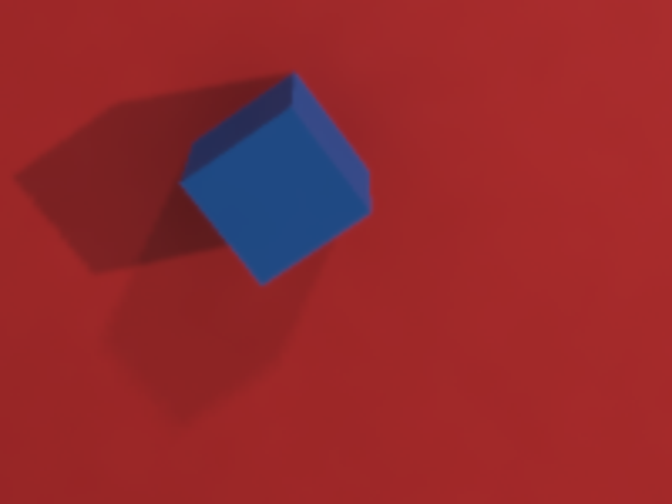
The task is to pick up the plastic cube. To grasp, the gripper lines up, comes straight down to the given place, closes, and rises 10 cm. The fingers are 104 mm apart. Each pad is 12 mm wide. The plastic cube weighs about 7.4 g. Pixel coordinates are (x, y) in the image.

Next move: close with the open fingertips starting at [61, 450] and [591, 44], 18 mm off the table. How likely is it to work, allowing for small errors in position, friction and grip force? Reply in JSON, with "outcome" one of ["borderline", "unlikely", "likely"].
{"outcome": "borderline"}
